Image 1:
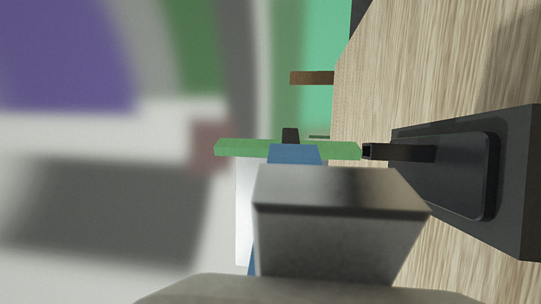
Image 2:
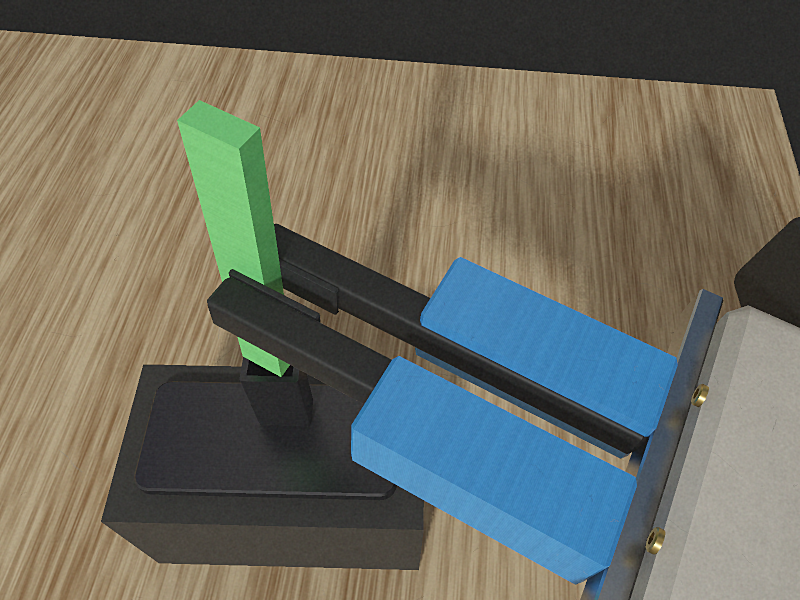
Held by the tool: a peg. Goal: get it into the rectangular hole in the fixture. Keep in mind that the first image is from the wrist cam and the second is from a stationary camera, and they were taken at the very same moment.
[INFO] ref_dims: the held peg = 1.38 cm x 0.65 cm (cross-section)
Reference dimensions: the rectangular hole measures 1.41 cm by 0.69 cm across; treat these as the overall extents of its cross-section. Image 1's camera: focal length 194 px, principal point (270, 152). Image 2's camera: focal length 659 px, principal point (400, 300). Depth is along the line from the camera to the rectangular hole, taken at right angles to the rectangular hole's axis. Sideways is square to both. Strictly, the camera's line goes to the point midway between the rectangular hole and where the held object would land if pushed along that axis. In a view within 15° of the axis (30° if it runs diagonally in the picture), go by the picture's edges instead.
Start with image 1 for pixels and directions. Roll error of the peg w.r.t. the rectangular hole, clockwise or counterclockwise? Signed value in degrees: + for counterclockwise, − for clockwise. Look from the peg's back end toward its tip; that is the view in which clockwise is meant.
-27
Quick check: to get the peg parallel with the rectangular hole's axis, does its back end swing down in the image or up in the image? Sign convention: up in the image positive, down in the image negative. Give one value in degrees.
1
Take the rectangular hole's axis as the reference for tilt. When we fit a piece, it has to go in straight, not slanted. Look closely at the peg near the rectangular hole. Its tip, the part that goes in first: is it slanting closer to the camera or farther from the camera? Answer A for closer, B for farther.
B
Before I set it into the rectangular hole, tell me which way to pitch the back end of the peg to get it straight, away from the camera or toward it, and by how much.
Away from the camera by 4°
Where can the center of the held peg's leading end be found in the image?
(357, 150)
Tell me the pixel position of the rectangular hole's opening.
(366, 151)
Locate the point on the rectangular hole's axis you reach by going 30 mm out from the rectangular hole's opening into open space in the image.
(318, 149)
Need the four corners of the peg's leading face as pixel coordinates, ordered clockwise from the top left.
(355, 141), (362, 151), (360, 160), (353, 150)
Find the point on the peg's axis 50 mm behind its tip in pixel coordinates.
(280, 148)
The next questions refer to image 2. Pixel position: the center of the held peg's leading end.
(268, 358)
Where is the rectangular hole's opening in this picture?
(270, 366)
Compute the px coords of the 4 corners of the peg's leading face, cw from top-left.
(255, 340), (293, 360), (281, 377), (242, 356)
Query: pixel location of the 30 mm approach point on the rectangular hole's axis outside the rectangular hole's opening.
(252, 314)
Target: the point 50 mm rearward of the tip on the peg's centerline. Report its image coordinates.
(247, 261)
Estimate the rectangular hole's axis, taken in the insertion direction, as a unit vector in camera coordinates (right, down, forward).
[0.00, 0.55, 0.83]
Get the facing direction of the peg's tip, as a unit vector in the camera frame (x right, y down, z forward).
[-0.07, 0.54, 0.84]
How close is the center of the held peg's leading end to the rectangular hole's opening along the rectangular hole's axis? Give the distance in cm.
0.51 cm
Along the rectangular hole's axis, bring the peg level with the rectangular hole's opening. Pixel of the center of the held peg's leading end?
(270, 366)
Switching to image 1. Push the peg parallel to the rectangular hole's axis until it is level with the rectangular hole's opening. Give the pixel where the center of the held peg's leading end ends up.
(366, 151)
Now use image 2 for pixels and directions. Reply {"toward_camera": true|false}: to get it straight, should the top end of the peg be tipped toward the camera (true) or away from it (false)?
{"toward_camera": false}
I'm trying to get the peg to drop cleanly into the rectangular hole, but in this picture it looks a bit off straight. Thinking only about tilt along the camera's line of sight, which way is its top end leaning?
Toward the camera
